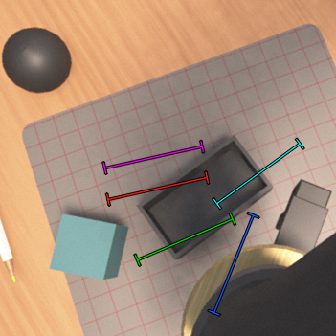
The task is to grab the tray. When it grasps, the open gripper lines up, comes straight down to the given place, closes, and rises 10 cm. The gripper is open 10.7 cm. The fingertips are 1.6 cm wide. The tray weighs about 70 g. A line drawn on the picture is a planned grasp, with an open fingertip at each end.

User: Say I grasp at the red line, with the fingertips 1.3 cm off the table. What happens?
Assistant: It's held firmly, and lifts cleanly.
